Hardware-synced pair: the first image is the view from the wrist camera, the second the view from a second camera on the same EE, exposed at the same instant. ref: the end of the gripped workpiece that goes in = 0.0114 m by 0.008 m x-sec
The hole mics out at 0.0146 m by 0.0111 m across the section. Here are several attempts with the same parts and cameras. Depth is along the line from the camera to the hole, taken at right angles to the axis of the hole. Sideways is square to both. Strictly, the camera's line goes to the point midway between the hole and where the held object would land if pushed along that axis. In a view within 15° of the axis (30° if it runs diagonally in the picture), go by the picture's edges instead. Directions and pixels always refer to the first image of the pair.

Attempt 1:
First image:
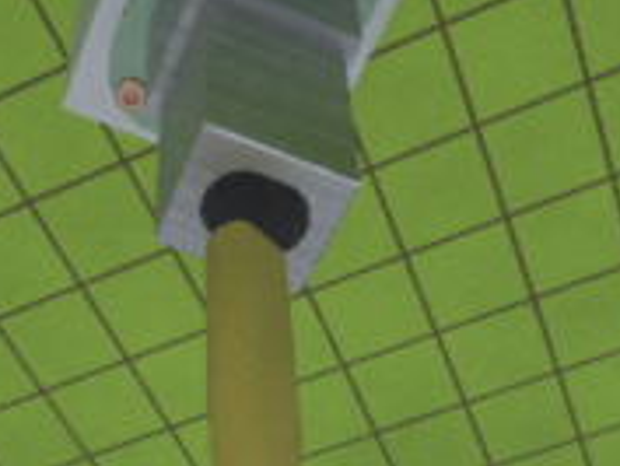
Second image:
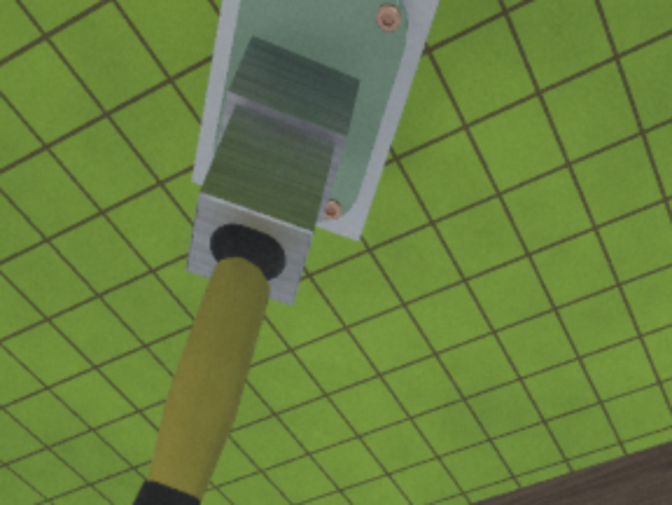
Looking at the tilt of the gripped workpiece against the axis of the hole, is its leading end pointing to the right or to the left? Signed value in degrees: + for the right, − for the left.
-0.9
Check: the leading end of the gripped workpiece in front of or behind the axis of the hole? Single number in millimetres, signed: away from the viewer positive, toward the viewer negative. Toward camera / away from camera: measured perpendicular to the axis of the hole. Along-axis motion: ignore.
4
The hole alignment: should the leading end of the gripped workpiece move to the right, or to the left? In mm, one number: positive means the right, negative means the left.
1
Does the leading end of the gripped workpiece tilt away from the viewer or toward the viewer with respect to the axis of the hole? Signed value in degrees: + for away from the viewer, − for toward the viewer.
1.9
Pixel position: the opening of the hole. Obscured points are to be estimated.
(255, 214)
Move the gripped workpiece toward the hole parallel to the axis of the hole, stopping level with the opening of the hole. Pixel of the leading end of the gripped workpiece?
(244, 240)

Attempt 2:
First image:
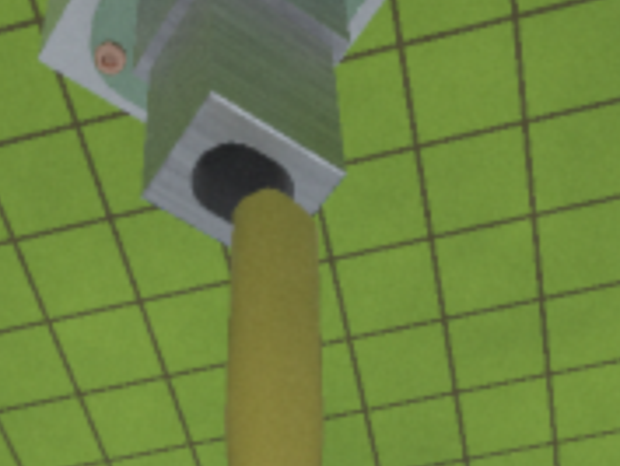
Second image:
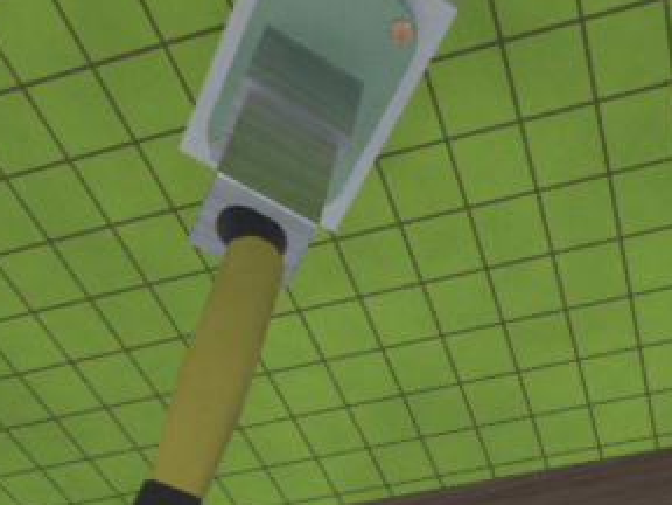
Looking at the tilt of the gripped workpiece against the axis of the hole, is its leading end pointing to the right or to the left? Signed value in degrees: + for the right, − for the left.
1.7
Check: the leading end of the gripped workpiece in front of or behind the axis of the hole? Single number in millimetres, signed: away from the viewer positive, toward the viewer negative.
-3
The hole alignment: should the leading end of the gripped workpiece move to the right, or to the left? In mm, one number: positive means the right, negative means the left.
-4
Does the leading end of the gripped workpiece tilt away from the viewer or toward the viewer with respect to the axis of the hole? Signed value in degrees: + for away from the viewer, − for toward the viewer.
-1.2
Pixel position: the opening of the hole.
(242, 187)
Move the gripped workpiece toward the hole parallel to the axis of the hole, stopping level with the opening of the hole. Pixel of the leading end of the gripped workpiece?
(273, 166)

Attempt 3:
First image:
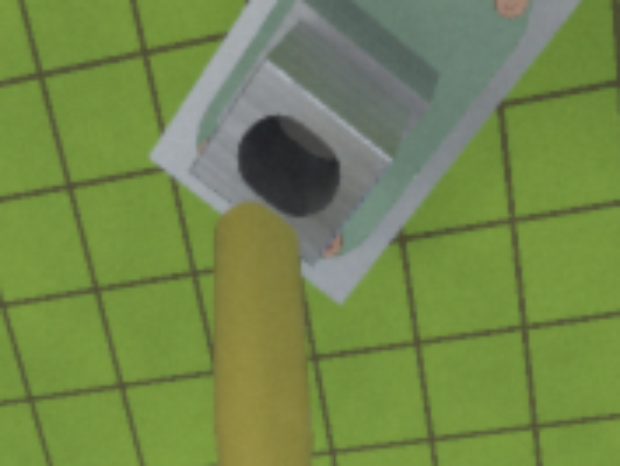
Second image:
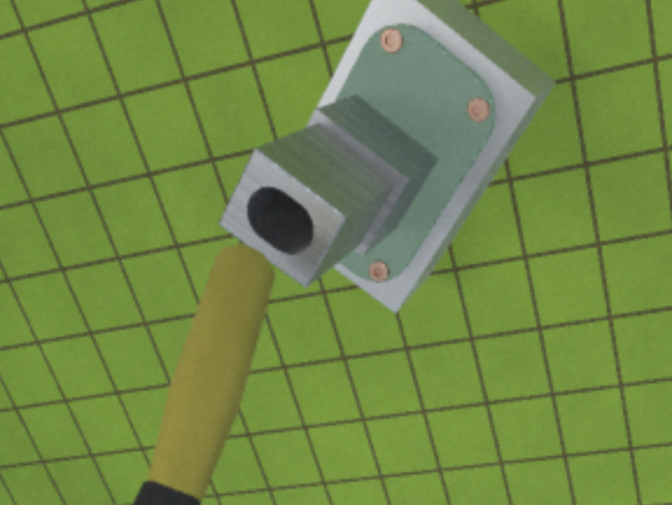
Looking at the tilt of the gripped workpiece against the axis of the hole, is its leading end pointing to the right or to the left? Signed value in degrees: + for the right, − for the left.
-18.0
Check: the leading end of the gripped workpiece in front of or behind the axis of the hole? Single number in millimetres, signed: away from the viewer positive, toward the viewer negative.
5
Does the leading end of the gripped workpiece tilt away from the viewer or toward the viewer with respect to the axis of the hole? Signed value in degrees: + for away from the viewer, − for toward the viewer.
-10.1
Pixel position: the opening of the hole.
(288, 166)
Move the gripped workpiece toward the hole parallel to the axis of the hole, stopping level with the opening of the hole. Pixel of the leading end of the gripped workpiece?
(269, 200)

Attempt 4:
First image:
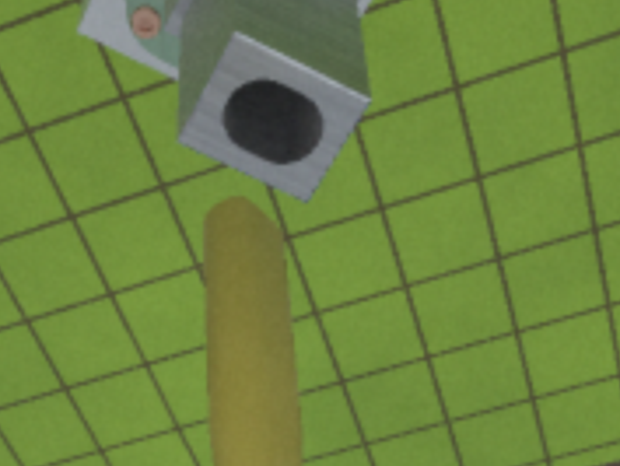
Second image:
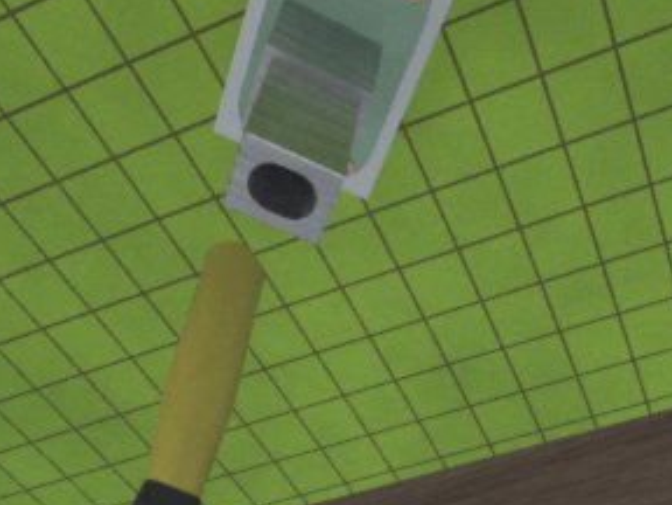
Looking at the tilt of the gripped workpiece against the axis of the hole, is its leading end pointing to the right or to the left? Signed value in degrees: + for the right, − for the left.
-1.2
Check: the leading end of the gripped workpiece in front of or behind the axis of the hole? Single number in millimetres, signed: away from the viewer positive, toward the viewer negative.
0
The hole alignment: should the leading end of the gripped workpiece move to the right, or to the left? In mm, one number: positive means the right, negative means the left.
5
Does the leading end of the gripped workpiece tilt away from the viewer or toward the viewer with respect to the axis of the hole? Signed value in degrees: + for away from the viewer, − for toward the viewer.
-0.8
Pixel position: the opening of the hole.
(273, 122)
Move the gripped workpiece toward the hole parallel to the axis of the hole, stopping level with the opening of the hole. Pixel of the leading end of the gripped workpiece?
(240, 122)
